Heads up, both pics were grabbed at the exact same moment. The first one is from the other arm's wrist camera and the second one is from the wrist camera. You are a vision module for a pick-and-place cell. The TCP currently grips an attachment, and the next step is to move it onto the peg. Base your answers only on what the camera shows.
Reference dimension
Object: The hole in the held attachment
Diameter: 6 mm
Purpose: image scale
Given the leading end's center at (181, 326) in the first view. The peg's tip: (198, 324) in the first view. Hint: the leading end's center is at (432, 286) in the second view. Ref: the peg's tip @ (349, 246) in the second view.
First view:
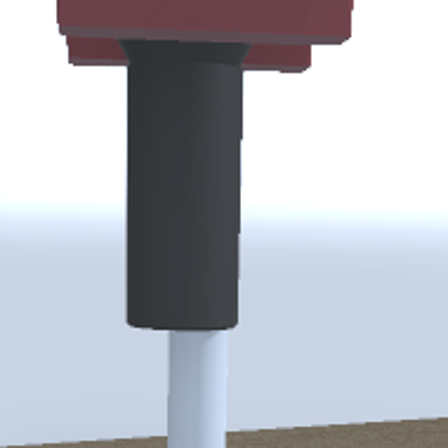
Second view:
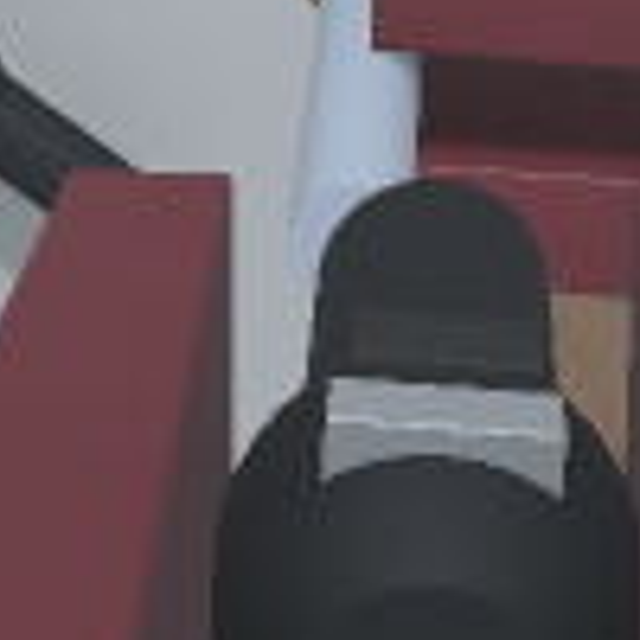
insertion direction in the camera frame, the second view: [-0.01, -0.35, 0.94]
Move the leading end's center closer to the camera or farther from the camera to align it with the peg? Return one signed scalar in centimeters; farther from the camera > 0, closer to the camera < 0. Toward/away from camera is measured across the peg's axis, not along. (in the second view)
-0.2
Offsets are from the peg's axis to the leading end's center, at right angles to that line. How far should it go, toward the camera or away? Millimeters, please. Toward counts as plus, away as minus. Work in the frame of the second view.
+2 mm
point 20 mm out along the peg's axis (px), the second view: (335, 404)
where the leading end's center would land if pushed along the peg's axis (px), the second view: (432, 285)
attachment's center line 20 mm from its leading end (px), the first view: (184, 95)
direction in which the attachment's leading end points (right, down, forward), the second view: [-0.01, -0.35, 0.94]
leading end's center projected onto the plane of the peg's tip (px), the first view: (181, 327)
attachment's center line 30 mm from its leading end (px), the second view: (428, 551)
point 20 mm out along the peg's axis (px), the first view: (202, 101)
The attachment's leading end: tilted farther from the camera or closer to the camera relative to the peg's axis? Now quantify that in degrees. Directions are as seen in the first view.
0.0 degrees
